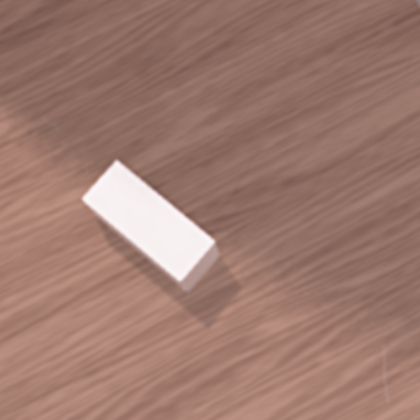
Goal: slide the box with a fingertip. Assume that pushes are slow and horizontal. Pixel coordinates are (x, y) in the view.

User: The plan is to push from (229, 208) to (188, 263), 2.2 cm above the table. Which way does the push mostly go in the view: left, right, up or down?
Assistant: down

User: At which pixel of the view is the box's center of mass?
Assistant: (152, 227)

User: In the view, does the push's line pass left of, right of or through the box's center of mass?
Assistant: Right of it

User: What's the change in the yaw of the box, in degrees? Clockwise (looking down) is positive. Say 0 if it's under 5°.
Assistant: 35
